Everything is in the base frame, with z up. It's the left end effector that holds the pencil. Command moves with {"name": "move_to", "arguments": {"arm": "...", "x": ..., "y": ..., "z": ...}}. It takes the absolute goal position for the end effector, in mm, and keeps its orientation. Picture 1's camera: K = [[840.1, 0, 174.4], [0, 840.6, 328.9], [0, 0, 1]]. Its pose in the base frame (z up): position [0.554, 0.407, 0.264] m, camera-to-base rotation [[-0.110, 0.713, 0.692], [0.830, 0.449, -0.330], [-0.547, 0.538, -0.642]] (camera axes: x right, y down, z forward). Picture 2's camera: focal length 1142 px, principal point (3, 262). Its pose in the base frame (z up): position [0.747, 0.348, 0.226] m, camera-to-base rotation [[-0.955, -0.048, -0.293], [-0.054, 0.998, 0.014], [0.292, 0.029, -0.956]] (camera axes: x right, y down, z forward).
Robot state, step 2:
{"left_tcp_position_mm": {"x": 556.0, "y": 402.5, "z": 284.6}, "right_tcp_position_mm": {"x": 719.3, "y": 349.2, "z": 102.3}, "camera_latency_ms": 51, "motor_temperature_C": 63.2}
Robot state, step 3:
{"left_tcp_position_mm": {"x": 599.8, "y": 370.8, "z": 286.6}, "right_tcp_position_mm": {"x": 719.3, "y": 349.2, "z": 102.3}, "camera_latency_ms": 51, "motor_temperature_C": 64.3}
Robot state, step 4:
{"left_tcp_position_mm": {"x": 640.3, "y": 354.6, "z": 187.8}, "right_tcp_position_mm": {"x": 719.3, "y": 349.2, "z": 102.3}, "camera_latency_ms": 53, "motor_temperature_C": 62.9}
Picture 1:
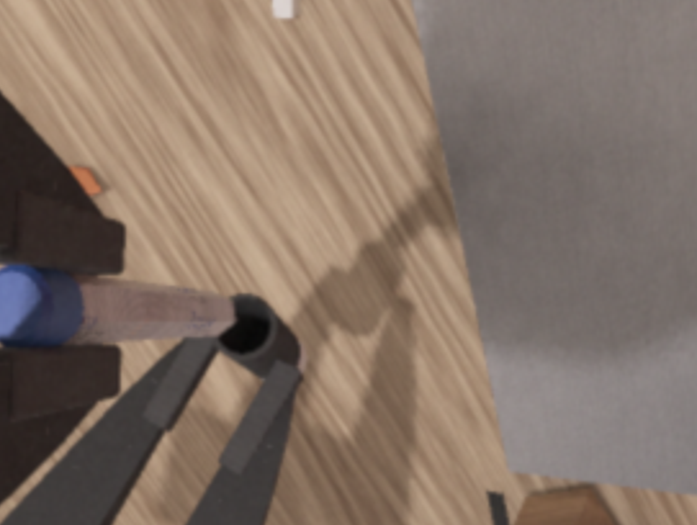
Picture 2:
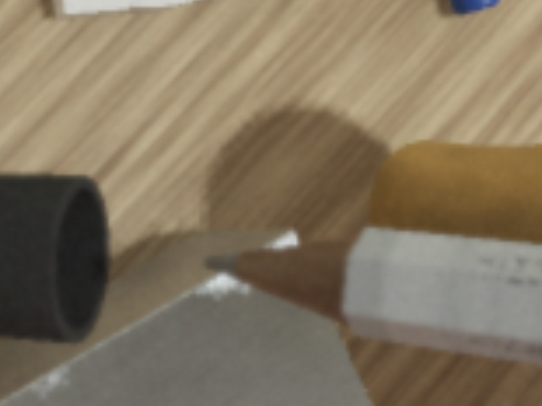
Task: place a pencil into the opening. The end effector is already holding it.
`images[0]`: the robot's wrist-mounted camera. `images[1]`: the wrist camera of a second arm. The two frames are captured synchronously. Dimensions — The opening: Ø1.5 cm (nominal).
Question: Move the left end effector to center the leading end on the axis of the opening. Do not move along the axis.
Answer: {"name": "move_to", "arguments": {"arm": "left", "x": 640.7, "y": 355.1, "z": 188.2}}
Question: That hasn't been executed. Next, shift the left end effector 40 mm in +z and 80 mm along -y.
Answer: {"name": "move_to", "arguments": {"arm": "left", "x": 640.3, "y": 274.6, "z": 227.8}}
